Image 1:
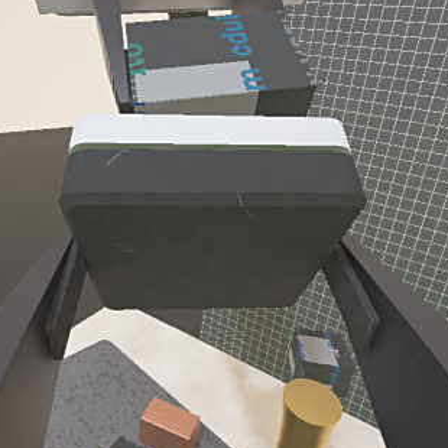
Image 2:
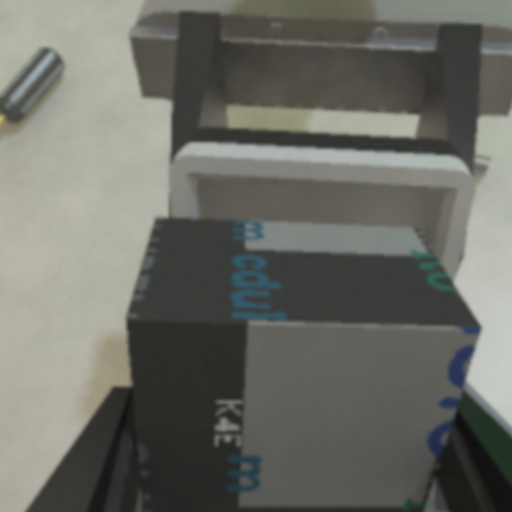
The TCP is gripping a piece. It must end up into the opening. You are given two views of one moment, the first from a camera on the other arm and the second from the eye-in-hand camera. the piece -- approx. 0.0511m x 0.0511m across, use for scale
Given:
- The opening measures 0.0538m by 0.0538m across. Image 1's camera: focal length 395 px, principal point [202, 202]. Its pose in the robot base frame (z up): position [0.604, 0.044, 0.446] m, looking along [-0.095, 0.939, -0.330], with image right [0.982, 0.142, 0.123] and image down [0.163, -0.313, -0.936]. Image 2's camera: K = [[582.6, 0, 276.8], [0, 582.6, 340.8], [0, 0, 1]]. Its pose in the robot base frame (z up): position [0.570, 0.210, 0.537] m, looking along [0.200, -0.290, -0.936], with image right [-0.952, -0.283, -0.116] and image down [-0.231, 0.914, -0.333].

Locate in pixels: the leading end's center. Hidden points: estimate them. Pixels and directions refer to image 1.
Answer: [222, 154]

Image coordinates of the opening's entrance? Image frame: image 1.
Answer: [204, 196]

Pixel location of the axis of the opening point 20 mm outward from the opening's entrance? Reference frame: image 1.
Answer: [201, 147]

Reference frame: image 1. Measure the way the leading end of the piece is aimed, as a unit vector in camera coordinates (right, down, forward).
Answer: [0.17, 0.83, -0.53]

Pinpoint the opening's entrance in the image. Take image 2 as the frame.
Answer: [311, 297]

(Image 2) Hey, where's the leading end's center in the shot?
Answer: [279, 332]

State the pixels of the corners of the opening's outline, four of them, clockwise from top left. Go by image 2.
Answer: [195, 182], [446, 196], [406, 391], [205, 376]

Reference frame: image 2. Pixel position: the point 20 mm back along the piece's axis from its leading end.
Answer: [286, 390]

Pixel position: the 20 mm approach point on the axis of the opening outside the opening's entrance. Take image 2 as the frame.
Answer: [308, 345]

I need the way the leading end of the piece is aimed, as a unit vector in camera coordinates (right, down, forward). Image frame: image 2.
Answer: [-0.06, -0.56, 0.83]

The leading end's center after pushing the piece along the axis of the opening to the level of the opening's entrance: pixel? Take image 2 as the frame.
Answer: [284, 294]

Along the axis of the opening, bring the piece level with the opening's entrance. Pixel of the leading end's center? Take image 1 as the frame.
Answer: [225, 195]

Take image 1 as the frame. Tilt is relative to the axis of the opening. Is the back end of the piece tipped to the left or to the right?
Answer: left

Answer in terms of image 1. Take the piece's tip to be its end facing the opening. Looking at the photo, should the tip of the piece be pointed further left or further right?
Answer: It should be pointed further left.

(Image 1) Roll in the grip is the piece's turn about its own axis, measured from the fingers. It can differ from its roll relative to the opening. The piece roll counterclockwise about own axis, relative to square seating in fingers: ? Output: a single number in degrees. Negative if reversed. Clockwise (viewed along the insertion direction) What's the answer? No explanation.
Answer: -2

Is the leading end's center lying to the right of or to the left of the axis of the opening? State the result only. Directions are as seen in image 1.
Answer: right

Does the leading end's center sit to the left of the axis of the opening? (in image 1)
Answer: no

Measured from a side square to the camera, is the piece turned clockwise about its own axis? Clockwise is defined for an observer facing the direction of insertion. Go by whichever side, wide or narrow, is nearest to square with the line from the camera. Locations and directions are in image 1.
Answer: no

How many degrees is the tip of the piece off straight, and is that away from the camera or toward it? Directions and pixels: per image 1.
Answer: 2°, away from the camera

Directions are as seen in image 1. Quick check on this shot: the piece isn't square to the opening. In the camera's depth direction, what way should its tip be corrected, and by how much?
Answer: Toward the camera, 2°

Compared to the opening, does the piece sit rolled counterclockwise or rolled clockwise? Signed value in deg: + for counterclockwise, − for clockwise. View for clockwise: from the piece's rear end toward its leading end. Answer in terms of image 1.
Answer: -2

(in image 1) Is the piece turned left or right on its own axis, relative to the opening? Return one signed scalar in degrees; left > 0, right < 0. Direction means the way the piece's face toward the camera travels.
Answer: 2

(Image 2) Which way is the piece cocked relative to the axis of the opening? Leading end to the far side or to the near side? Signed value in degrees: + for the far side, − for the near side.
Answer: 1
